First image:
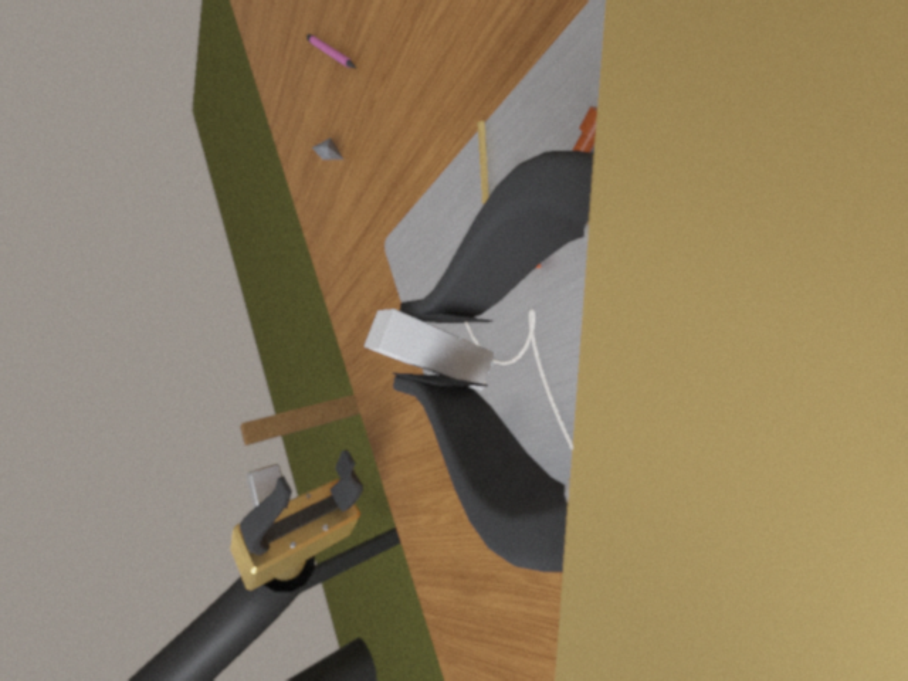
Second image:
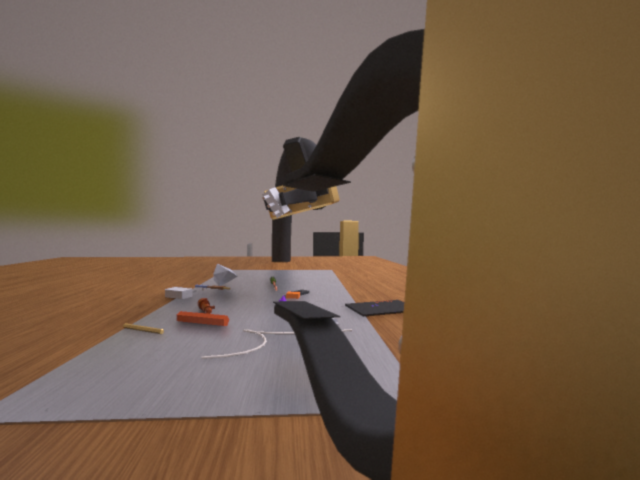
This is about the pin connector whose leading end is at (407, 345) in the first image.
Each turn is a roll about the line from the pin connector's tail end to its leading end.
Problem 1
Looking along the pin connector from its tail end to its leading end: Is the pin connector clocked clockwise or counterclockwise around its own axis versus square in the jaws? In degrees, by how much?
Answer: 17° clockwise
